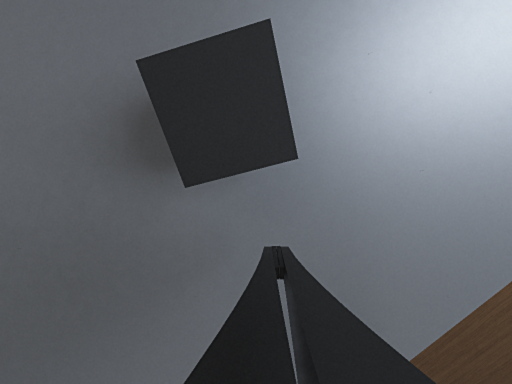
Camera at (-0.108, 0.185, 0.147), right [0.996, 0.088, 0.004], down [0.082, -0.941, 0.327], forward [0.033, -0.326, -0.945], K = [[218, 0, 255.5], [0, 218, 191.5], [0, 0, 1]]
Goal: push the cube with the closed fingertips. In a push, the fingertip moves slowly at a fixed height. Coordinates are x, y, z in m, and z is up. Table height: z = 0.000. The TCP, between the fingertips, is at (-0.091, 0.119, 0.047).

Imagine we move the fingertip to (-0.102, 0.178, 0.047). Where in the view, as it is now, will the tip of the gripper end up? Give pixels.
(266, 133)

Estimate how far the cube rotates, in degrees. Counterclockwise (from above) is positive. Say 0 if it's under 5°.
16
